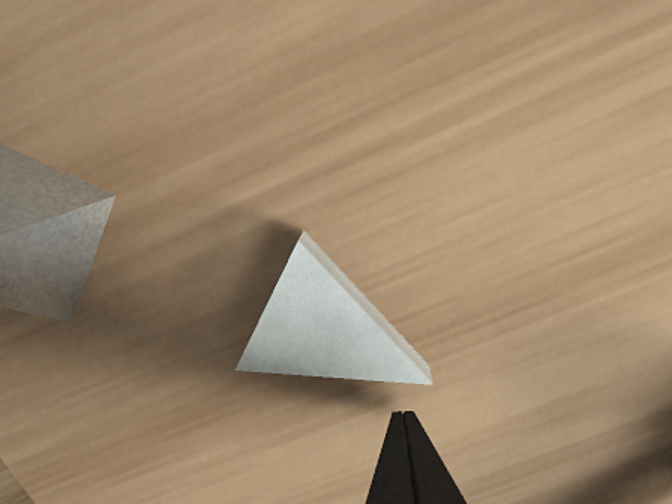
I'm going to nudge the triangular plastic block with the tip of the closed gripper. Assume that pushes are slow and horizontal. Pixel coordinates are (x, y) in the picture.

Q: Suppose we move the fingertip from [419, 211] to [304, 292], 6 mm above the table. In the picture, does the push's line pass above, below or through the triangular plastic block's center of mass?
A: Above it

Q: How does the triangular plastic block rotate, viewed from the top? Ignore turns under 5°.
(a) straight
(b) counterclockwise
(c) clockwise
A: b
